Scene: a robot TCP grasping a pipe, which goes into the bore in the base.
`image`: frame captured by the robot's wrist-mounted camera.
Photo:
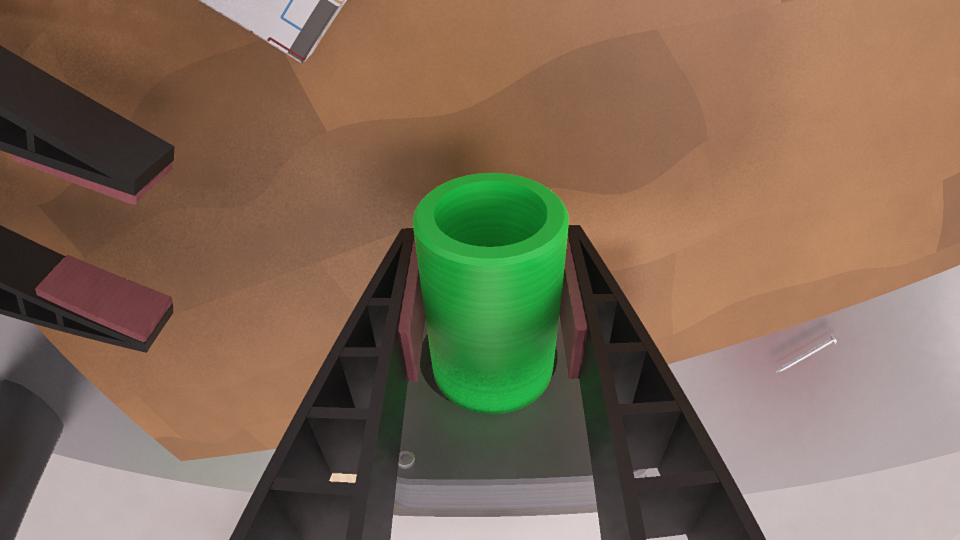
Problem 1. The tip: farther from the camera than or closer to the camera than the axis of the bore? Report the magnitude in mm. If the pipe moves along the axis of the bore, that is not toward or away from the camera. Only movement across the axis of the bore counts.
4.2 mm closer
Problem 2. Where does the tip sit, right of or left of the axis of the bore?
right
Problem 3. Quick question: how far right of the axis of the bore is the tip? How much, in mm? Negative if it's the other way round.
1.1
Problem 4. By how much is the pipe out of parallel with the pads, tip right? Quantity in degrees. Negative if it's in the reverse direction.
0
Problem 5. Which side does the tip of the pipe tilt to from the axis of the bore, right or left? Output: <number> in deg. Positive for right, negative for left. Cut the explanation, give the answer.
0
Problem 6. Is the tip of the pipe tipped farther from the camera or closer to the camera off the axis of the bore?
farther
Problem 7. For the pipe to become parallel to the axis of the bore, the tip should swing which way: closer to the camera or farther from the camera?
closer
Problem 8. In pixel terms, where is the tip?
[492, 364]
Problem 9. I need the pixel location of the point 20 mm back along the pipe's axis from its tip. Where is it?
[492, 307]
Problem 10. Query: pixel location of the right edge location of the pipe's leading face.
[552, 362]
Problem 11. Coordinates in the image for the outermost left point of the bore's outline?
[419, 354]
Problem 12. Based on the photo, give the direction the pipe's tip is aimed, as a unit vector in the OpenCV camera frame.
[0.03, 0.75, 0.66]
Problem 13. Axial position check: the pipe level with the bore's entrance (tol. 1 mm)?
yes
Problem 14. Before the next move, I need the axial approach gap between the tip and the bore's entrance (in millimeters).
0.7
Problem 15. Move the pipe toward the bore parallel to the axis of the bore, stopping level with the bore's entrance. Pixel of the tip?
[492, 366]
